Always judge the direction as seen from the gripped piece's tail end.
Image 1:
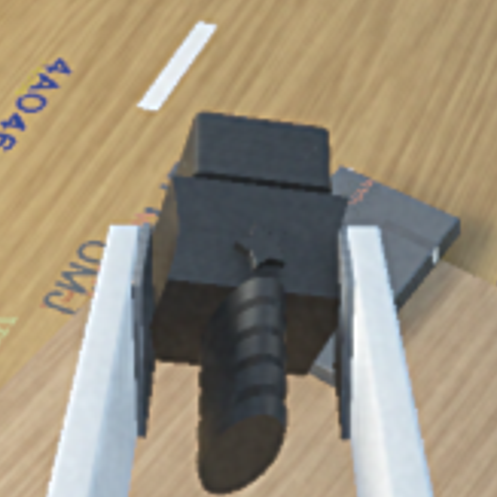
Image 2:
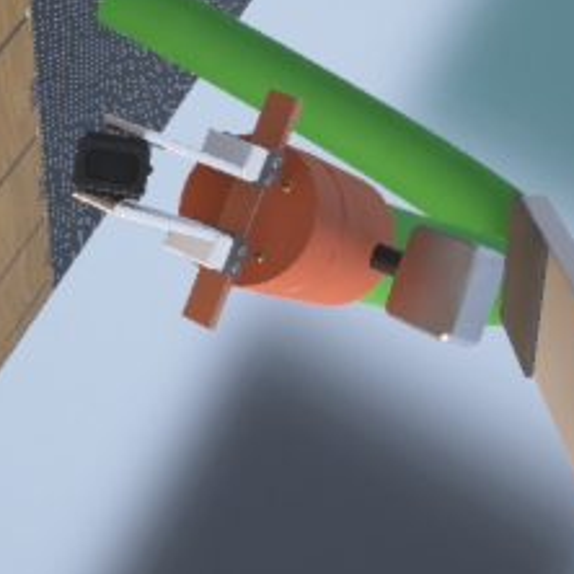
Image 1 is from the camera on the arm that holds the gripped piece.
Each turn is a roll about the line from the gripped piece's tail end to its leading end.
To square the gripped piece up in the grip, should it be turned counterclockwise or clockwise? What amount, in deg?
Counterclockwise, 13°
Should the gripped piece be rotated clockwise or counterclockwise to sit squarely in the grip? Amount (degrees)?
Counterclockwise, 13°
